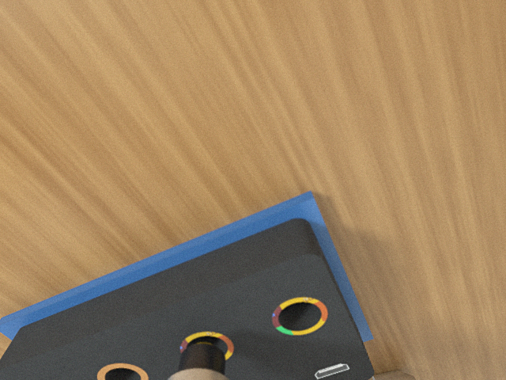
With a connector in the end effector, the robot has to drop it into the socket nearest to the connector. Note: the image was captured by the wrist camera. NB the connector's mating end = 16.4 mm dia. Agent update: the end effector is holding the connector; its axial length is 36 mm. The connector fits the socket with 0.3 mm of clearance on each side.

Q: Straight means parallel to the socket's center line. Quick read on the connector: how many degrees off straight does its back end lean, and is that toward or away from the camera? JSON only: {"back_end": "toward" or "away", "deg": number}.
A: {"back_end": "toward", "deg": 2}
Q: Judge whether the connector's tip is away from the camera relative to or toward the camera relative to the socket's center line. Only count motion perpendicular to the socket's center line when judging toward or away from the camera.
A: toward
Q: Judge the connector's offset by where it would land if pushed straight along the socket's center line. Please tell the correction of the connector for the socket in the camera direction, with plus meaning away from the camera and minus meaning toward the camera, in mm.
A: +9.9 mm
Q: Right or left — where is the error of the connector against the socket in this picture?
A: Left
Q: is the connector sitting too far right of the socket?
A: no
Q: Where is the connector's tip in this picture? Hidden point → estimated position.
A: (203, 352)
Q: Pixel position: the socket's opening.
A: (207, 349)
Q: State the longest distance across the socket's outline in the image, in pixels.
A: 42
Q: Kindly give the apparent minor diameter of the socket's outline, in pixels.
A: 26
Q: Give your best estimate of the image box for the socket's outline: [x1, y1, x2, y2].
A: [186, 335, 228, 361]
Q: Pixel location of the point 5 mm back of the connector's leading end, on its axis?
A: (202, 365)
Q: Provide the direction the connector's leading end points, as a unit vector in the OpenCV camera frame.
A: [-0.02, -0.46, 0.89]
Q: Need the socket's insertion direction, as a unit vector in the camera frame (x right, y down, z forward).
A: [-0.06, -0.50, 0.86]
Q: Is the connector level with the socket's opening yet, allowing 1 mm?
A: no
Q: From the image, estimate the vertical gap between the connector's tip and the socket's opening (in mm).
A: 8.2
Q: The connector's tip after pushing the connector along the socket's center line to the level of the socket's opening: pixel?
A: (205, 333)
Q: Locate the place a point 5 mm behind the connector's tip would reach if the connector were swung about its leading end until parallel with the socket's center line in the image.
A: (202, 365)
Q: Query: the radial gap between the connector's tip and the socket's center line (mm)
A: 10.0
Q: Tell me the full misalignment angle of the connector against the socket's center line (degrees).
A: 3
